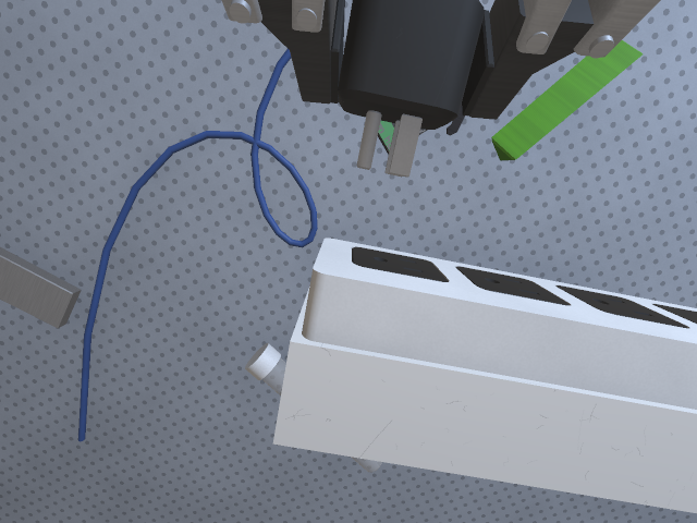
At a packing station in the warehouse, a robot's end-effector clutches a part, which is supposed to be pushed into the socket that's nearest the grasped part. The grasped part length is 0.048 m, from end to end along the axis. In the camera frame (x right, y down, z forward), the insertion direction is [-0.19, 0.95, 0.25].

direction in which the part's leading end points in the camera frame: [-0.19, 0.95, 0.25]
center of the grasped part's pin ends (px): (380,172)
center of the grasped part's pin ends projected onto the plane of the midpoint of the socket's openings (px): (362,258)
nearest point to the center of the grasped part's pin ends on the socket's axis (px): (416,179)
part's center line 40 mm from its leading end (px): (409,36)
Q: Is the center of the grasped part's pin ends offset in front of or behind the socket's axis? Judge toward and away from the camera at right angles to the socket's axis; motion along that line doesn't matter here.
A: in front
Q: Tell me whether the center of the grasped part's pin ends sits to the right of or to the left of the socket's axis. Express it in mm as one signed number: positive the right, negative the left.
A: -12
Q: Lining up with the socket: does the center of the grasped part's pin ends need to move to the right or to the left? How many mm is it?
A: right, 12 mm
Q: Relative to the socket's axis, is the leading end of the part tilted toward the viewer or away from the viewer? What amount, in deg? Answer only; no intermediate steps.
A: 0°
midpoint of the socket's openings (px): (396,262)
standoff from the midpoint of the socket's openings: 30 mm
